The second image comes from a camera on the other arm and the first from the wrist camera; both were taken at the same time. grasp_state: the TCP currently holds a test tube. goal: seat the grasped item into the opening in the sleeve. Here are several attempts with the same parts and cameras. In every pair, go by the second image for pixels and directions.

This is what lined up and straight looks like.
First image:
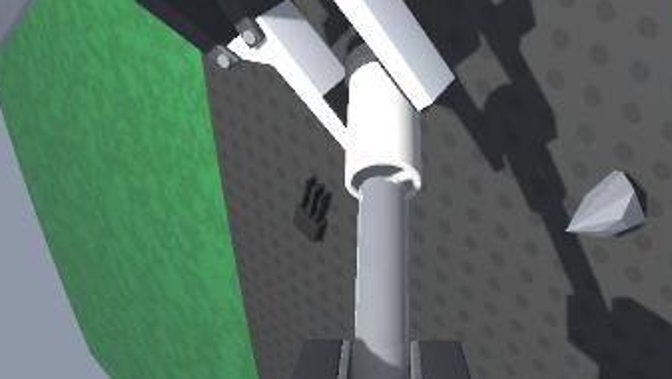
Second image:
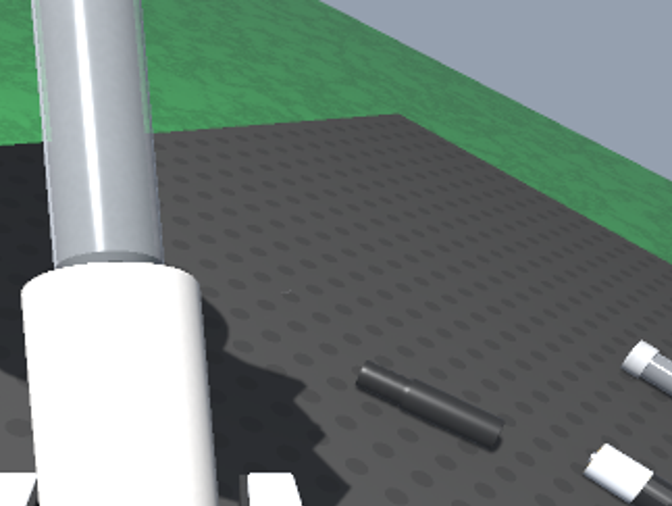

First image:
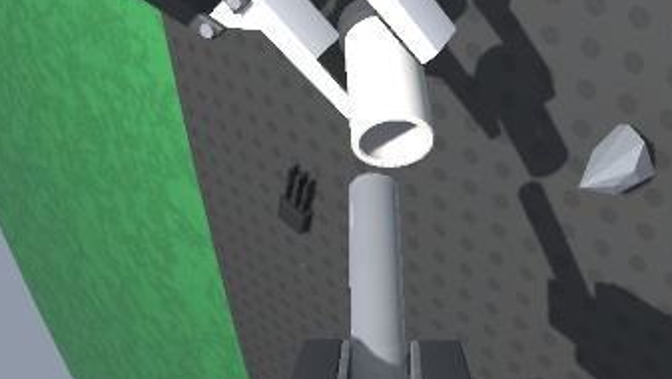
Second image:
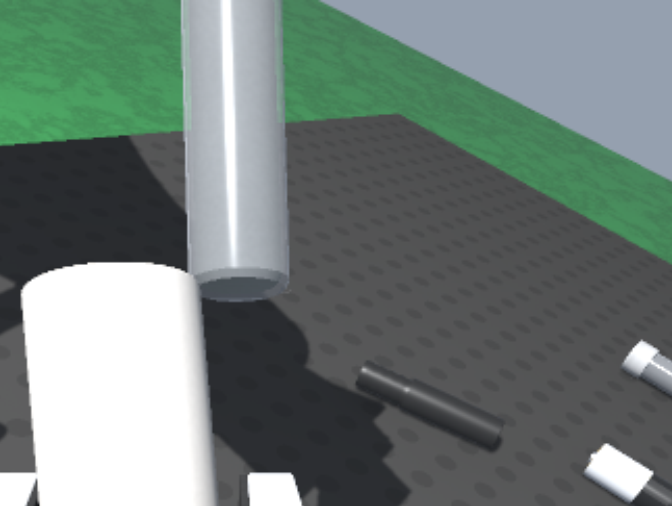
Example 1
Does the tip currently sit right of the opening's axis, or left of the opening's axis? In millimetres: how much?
Right, 15.8 mm
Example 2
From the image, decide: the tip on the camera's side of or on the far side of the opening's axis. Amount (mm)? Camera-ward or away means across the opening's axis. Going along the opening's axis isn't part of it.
Far side, 6.7 mm
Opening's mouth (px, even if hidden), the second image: (111, 289)
